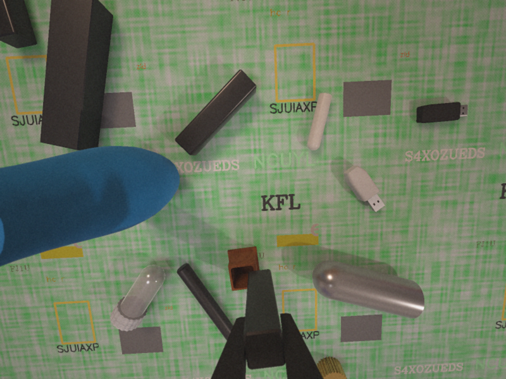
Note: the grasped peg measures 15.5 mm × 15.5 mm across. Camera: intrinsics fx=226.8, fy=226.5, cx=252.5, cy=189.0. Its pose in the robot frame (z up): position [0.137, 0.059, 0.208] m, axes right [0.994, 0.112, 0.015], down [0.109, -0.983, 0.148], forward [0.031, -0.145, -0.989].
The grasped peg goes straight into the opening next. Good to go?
Not yet. Swing the grasped peg's back end 7 deg away from the viewer, pivoting on its tip. Move the grasped peg 11.8 mm to the left and 0.8 mm toward the viewer. Then guide it straight in.
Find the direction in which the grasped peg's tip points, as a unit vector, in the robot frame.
[0.04, -0.11, -0.99]
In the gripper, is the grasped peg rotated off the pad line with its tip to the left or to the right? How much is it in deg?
Left, 3 deg
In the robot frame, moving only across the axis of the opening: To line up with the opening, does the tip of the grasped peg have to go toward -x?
Yes
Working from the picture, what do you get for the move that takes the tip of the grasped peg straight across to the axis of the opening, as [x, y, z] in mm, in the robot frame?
[-11.8, -0.7, 0.0]
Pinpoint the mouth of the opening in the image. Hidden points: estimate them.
(243, 277)
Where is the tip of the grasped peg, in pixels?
(260, 280)
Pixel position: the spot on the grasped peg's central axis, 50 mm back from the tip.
(263, 329)
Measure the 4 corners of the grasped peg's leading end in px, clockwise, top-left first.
(249, 272), (269, 269), (272, 289), (251, 292)
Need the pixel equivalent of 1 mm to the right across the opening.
1.5
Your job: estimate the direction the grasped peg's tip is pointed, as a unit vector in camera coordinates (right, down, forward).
[0.01, -0.03, 1.00]
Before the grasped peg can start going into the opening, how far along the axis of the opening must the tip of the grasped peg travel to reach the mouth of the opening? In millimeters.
3.7 mm
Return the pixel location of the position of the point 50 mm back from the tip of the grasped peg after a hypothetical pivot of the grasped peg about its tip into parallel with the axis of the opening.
(266, 340)
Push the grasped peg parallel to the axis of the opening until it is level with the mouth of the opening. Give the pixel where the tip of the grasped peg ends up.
(260, 278)
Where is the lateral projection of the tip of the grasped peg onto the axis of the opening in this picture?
(243, 280)
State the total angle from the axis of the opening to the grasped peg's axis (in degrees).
7 deg
